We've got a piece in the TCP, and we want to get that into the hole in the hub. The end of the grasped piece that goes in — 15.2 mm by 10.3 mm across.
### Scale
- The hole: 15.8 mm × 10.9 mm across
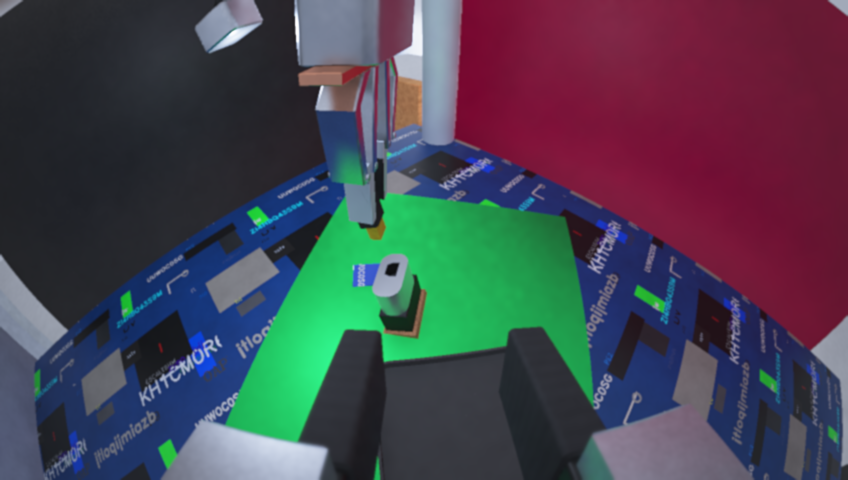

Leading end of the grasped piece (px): (377, 234)
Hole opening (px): (391, 269)
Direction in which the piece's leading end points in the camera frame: [0.21, 0.74, 0.64]
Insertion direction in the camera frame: [0.17, 0.73, 0.66]
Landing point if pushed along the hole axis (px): (391, 270)

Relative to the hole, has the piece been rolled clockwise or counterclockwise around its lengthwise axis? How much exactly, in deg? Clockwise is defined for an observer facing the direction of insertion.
0°
